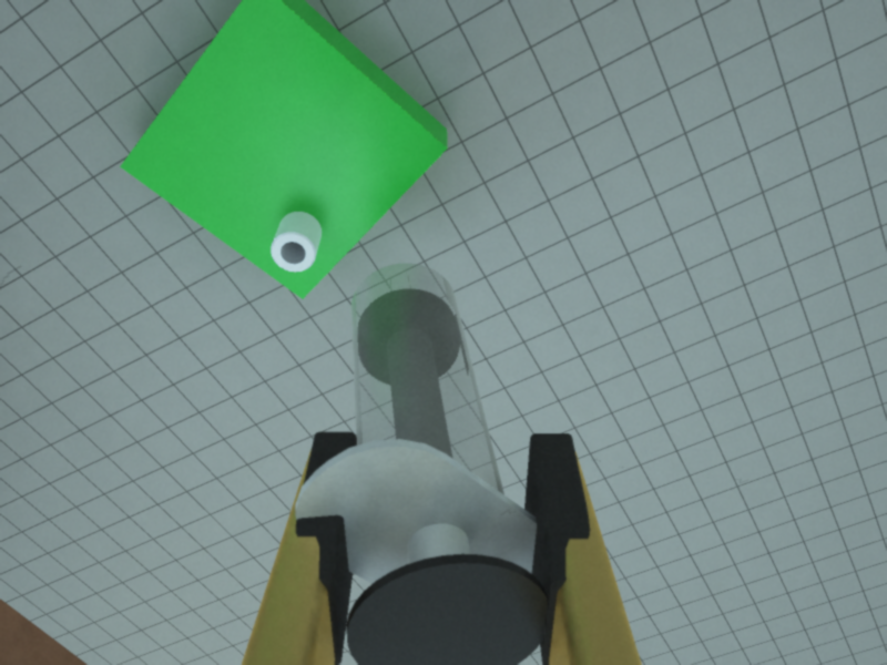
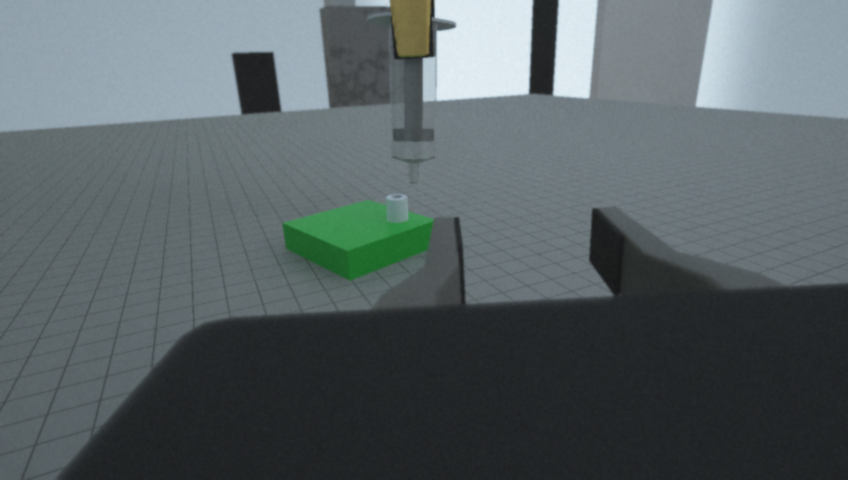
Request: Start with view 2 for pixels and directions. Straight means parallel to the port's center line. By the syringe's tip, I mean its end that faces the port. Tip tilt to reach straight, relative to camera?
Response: 6° away from the camera.
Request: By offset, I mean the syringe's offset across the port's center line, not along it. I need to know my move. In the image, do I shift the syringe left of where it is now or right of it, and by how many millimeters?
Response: Left of it, 9 mm
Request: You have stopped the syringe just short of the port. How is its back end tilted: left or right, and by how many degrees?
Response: Right, 2°
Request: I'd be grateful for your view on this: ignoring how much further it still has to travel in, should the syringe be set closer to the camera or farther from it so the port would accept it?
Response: closer
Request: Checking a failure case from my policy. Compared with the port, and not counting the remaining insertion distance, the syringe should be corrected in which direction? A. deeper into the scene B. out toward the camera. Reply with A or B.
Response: B
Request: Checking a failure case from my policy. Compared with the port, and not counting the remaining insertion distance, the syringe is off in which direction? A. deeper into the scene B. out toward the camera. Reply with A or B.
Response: A
